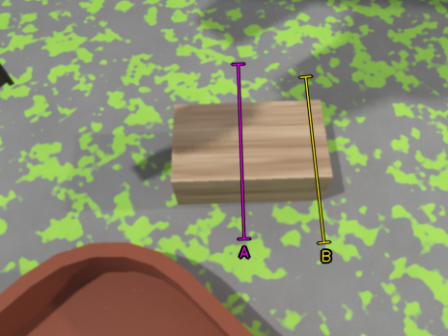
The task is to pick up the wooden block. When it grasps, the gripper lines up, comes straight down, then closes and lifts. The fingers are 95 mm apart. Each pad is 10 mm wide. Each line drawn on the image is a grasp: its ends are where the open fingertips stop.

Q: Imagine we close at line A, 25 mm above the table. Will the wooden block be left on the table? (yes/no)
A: yes
